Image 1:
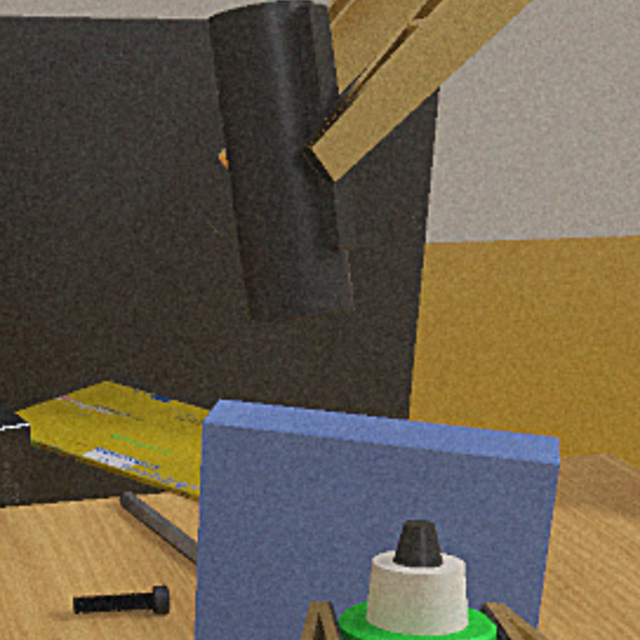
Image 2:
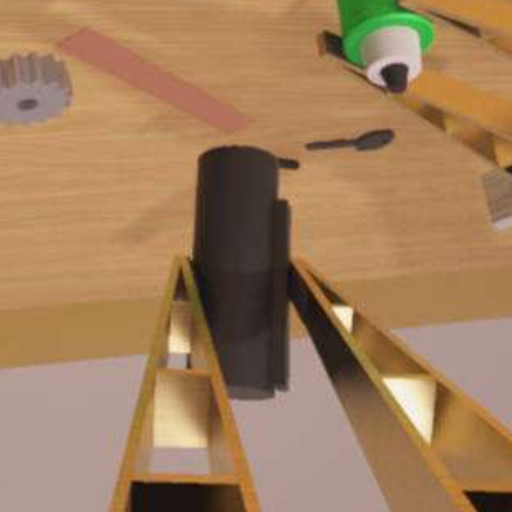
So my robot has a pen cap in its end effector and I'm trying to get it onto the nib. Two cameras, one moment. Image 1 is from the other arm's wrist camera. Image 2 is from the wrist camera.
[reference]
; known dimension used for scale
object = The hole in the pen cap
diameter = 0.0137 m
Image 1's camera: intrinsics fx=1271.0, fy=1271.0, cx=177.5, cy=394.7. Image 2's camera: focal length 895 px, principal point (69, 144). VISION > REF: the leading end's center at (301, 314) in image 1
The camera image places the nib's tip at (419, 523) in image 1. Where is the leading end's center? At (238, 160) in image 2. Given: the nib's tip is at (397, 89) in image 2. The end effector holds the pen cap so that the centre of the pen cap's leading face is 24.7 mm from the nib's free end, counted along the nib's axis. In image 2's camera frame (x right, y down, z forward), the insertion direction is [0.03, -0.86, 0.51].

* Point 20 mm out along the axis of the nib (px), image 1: (423, 371)
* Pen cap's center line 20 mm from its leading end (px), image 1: (284, 187)
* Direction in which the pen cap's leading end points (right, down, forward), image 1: [0.15, 0.98, 0.13]
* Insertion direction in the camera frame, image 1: [0.00, 0.99, 0.13]
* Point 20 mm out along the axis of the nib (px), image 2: (412, 165)
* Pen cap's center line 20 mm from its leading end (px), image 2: (234, 253)
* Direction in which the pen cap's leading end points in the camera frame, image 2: [0.11, -0.91, 0.39]
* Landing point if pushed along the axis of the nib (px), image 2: (230, 63)
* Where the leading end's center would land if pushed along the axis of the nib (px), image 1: (299, 468)
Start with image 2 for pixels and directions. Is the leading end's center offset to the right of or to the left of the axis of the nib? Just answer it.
Left
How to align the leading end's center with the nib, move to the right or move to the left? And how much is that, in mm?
Right, 35.0 mm
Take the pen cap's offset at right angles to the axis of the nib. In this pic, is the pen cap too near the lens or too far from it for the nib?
Too near
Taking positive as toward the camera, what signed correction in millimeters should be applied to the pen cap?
-19.5 mm
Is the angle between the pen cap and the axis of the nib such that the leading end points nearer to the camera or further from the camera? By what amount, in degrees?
Nearer, 6°
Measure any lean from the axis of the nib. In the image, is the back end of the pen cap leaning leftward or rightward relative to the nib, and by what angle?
Leftward, 6°
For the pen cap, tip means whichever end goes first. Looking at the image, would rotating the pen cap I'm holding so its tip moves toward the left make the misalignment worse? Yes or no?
No
